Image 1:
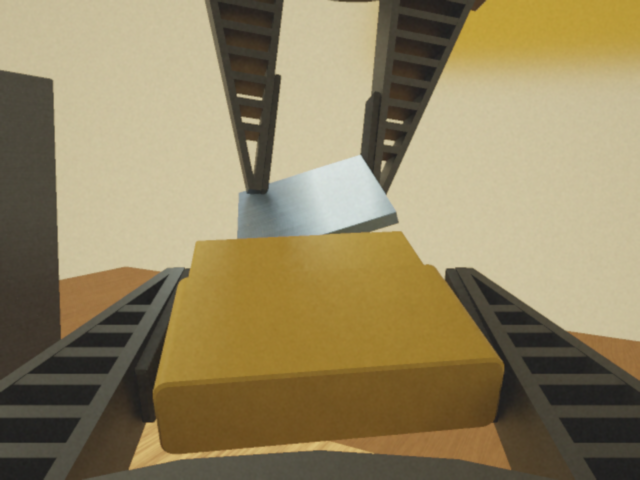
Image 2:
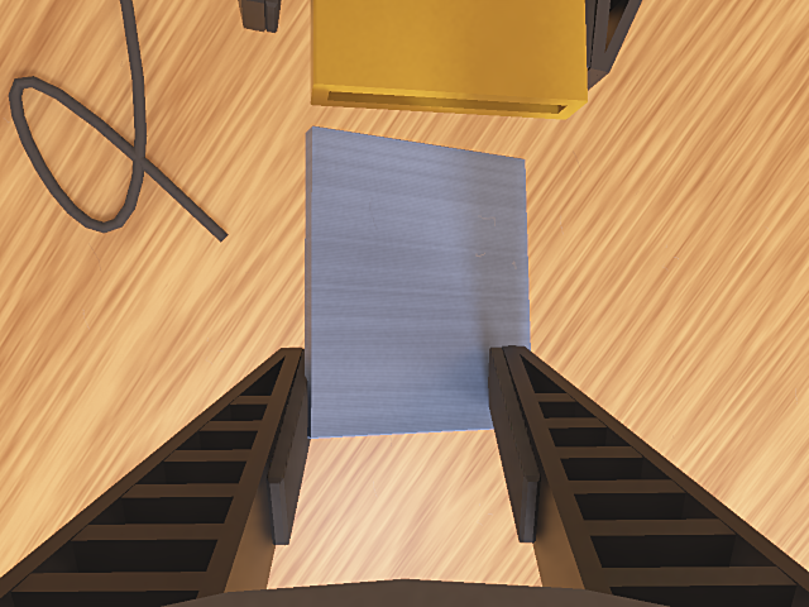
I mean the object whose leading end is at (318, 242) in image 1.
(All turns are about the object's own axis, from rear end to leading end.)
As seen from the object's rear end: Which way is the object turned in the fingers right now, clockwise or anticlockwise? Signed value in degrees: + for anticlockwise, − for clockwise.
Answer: -26

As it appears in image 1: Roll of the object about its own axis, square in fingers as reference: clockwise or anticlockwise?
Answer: Anticlockwise

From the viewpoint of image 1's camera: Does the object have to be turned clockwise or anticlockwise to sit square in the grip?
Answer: Clockwise

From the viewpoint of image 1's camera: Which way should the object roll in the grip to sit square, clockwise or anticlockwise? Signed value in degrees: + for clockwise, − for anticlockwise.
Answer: +26
